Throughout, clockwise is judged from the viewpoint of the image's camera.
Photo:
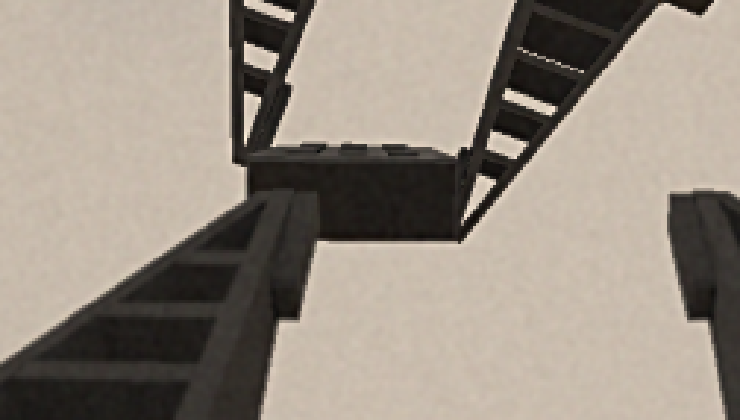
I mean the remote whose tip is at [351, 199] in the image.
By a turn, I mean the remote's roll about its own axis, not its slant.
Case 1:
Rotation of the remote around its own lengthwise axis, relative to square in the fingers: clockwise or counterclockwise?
Counterclockwise
